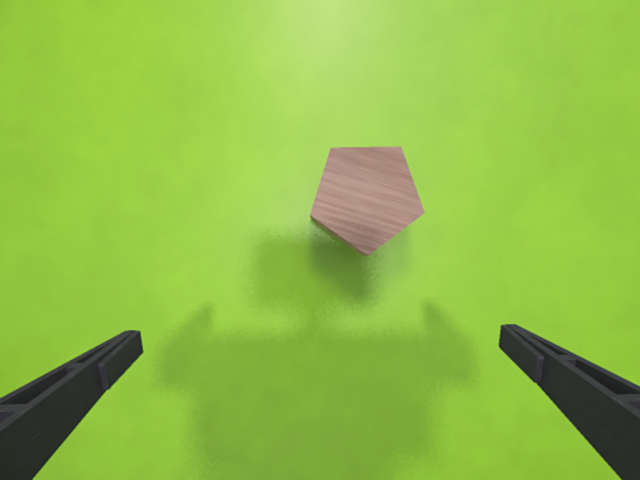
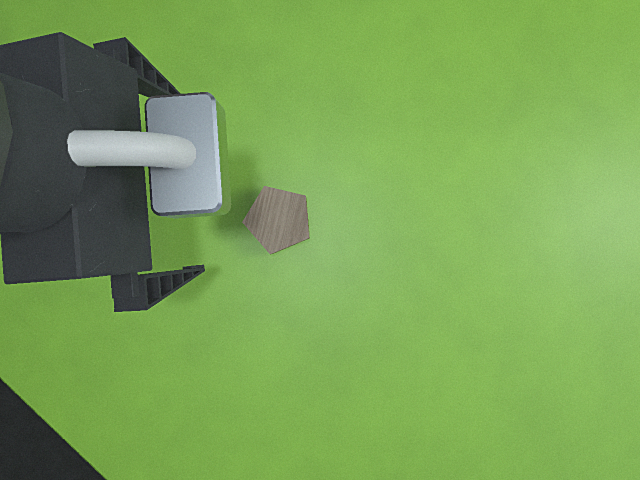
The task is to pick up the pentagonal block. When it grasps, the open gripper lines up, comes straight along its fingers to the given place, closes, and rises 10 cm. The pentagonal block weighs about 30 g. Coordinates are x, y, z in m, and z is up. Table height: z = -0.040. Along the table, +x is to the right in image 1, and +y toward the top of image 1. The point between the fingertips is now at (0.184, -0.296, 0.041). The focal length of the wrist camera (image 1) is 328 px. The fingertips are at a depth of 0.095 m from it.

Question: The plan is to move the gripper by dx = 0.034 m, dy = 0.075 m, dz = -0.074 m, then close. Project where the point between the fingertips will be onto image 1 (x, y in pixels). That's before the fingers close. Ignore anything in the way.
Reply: (384, 156)

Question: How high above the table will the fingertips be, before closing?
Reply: 0.007 m

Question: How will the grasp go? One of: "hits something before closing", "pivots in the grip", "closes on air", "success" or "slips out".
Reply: success

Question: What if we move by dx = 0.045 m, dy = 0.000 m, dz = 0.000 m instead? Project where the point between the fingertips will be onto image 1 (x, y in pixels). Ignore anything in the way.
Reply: (475, 338)

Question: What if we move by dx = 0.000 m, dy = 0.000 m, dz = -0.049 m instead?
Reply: (320, 309)
